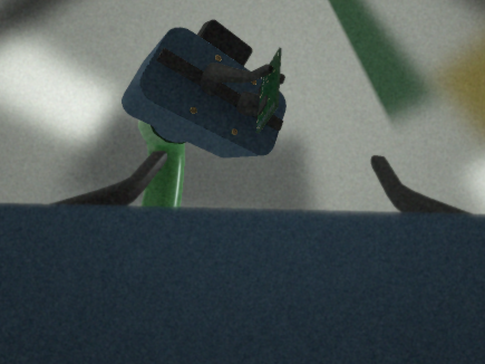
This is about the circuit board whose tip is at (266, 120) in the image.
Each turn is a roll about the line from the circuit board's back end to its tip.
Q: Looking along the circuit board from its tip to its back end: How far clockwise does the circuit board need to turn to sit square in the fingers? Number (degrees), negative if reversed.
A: 16
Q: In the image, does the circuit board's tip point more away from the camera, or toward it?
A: toward
